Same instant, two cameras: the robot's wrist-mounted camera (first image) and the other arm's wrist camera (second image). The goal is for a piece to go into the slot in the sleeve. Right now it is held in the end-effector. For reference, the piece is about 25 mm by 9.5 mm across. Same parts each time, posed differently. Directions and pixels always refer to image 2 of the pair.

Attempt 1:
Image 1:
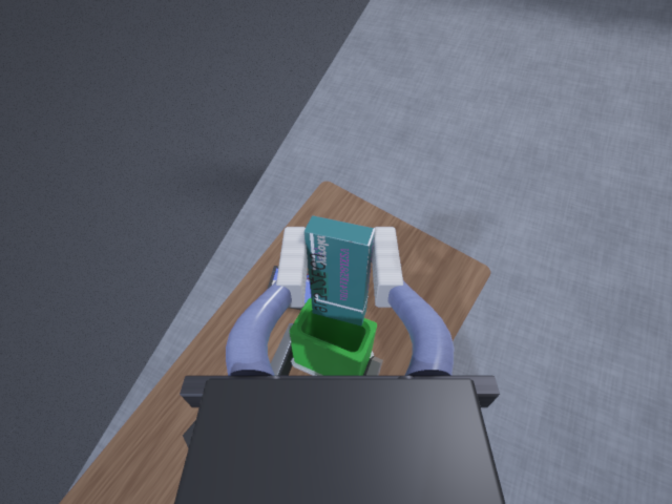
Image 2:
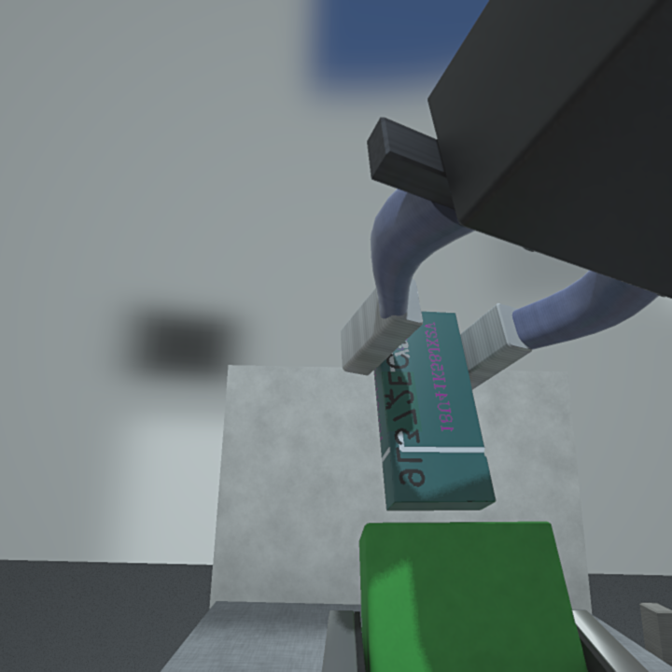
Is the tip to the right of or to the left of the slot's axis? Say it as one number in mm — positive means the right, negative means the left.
-0.8
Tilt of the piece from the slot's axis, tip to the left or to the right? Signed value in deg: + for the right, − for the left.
2
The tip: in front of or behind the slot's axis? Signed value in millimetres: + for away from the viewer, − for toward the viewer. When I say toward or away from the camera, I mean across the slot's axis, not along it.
5.7
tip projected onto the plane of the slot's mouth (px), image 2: x=444, y=535

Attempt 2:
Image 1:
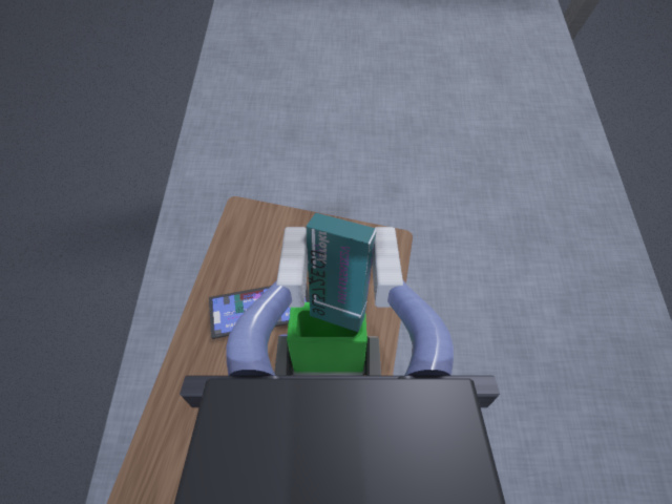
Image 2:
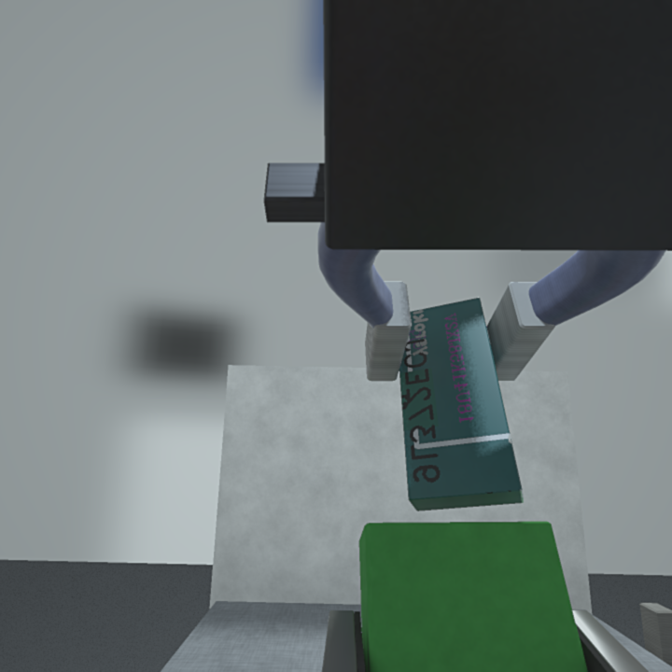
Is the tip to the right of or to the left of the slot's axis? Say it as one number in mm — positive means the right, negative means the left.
5.1
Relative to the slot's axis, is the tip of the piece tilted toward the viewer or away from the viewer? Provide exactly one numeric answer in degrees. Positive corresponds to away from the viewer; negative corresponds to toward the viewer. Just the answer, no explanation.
-4
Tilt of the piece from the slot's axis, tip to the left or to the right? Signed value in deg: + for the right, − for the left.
-1
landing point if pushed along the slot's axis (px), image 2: x=470, y=530
